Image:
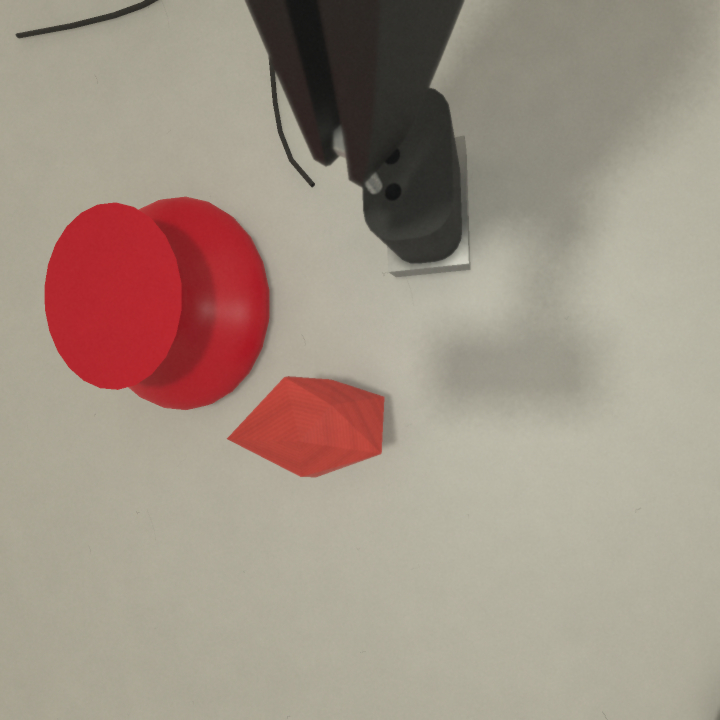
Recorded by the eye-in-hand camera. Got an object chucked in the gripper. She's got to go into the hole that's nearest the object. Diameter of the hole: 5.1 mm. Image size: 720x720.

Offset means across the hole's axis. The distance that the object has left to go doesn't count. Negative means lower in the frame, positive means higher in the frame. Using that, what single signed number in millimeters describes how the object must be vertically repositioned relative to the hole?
+2 mm

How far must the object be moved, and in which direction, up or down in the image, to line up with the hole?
2 mm up

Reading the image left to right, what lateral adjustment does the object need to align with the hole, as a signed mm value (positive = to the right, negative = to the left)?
+3 mm

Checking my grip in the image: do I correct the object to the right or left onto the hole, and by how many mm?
Right, 3 mm

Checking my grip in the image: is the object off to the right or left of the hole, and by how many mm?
Left, 3 mm
